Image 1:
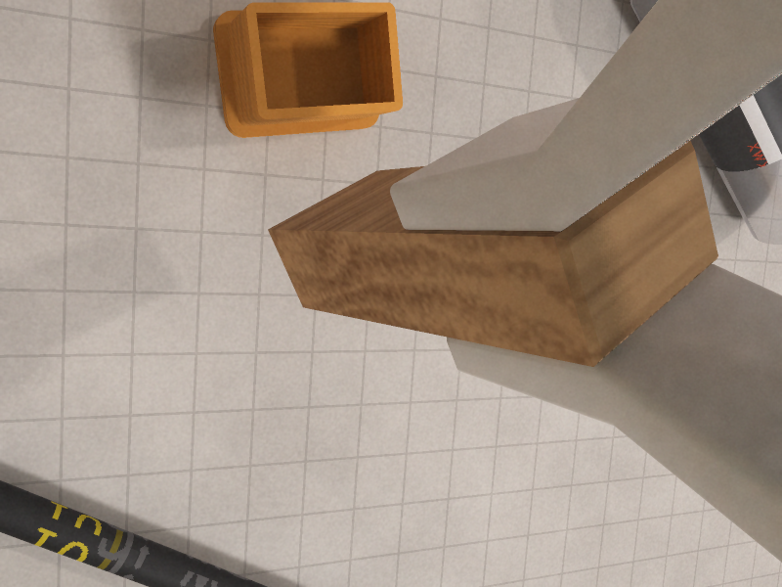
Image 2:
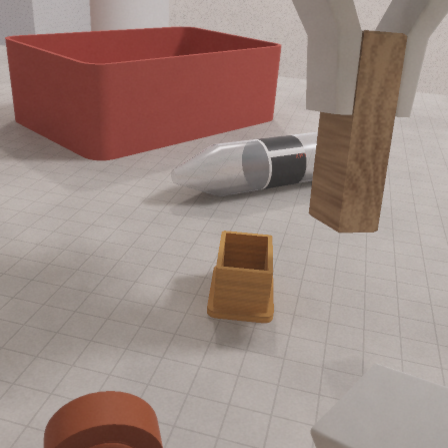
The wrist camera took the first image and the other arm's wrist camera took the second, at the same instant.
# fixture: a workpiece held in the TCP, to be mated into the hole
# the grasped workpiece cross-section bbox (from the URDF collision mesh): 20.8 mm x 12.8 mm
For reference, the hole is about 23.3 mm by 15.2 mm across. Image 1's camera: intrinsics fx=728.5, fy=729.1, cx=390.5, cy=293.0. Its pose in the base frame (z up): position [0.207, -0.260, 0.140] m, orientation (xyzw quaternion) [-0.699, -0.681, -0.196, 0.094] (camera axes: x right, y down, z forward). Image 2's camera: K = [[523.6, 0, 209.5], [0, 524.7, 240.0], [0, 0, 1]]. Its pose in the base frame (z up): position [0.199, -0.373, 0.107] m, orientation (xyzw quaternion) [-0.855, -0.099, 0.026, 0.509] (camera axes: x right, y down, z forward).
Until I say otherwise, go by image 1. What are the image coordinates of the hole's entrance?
(328, 59)
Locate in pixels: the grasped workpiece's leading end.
(338, 237)
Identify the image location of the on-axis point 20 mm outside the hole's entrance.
(373, 38)
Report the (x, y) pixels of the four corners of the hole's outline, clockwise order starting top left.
(256, 12), (387, 11), (394, 101), (267, 109)
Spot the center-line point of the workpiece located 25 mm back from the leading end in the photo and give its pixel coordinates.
(442, 241)
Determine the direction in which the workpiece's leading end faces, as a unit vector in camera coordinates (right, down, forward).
[-0.58, -0.08, 0.81]
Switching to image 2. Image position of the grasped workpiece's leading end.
(341, 223)
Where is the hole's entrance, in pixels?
(245, 250)
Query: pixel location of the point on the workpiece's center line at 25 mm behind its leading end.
(351, 142)
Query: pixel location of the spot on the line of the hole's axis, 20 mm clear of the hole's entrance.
(251, 197)
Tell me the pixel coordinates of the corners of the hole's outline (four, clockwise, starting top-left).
(226, 232), (268, 236), (268, 270), (221, 266)
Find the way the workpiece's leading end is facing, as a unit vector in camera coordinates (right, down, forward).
[-0.05, 0.96, 0.29]
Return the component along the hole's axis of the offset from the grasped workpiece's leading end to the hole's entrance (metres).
0.017
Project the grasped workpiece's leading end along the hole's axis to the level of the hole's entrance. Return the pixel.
(331, 270)
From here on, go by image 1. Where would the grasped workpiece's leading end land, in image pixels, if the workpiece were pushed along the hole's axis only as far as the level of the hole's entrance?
(305, 230)
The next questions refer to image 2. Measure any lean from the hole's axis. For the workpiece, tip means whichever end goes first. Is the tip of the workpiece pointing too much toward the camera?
Yes
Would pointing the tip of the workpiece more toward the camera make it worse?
Yes
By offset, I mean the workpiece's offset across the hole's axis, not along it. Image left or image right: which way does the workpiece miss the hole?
Image right
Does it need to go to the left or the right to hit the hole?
left
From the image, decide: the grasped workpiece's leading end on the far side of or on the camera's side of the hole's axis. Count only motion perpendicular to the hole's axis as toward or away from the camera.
camera's side
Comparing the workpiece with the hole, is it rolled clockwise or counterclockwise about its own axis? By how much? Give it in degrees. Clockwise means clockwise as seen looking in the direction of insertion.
19° counterclockwise
